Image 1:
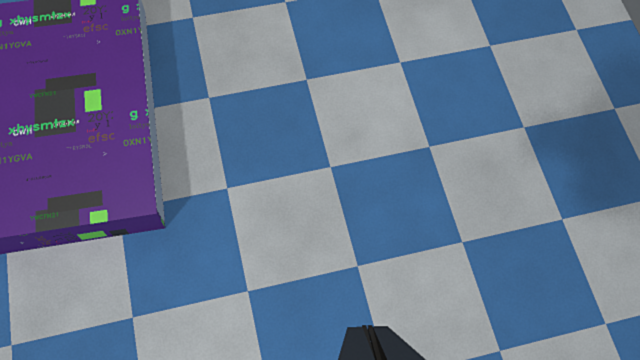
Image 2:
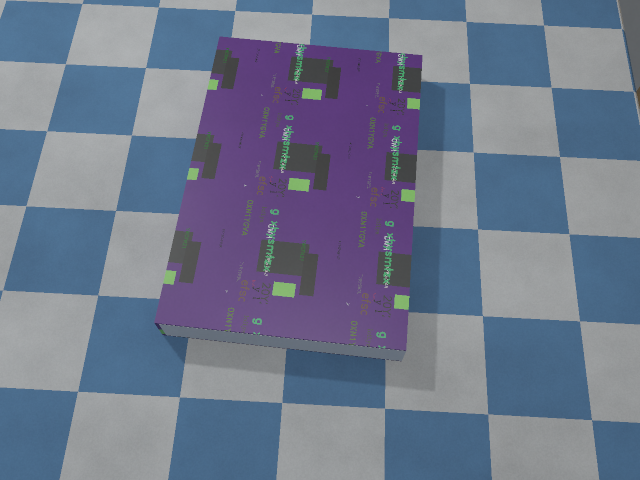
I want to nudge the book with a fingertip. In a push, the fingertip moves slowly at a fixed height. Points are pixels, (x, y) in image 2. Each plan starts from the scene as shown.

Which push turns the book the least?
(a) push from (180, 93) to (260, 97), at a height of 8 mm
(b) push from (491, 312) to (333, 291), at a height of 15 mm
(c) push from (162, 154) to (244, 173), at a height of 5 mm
(c)

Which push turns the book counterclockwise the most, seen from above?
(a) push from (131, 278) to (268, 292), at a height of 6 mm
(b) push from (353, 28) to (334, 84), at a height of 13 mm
(a)

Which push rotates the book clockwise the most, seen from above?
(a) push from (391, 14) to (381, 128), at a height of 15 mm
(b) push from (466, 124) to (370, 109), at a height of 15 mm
(a)

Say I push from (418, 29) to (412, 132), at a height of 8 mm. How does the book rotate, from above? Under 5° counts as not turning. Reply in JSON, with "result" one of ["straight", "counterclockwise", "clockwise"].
{"result": "clockwise"}

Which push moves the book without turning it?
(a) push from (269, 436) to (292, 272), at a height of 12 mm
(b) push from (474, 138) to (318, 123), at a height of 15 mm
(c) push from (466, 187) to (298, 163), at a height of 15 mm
(a)
